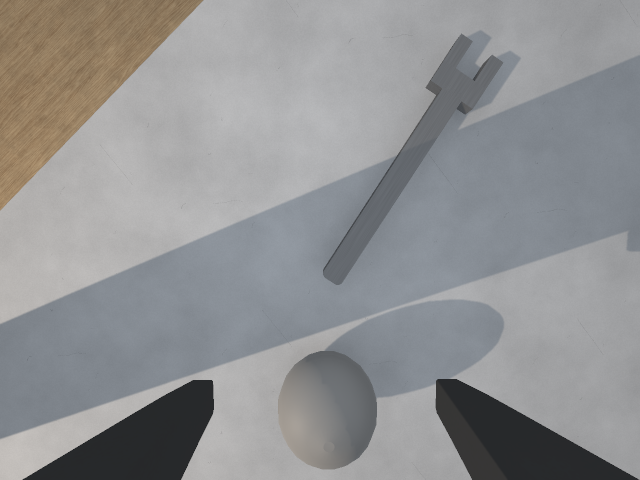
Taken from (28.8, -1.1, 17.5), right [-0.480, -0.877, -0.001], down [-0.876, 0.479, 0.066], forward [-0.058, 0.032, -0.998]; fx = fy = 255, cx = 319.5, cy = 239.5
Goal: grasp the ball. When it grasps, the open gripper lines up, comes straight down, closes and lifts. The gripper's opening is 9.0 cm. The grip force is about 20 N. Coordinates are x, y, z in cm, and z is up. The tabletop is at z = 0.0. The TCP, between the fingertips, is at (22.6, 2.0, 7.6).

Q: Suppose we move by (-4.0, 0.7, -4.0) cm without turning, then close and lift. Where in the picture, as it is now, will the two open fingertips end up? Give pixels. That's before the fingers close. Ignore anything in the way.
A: (267, 412) and (425, 411)

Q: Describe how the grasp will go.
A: It's held firmly, and lifts cleanly.

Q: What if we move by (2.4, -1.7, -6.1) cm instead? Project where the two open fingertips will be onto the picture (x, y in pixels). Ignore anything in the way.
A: (256, 286) and (398, 285)

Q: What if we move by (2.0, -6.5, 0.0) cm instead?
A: (331, 275) and (560, 274)

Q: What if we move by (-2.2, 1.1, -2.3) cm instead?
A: (236, 411) and (415, 410)

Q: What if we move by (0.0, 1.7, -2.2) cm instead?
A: (202, 381) and (385, 380)
